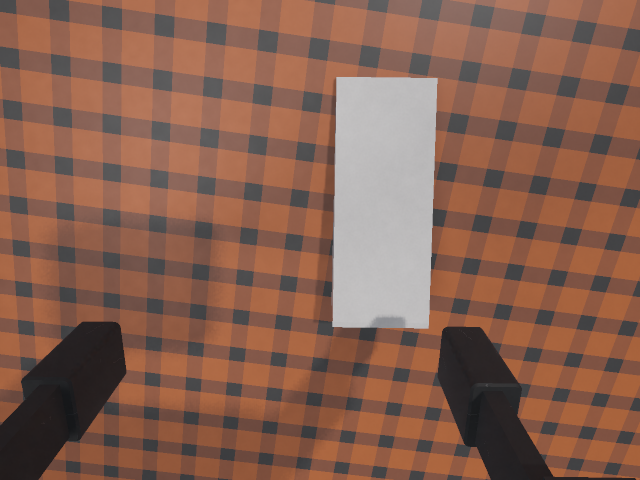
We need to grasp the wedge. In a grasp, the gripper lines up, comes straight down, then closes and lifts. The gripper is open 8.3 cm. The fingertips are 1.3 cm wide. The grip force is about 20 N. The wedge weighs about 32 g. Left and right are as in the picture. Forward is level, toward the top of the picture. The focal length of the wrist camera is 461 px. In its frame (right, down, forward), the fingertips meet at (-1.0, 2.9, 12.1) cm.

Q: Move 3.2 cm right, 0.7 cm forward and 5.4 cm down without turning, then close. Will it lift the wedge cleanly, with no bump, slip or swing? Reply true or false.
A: true
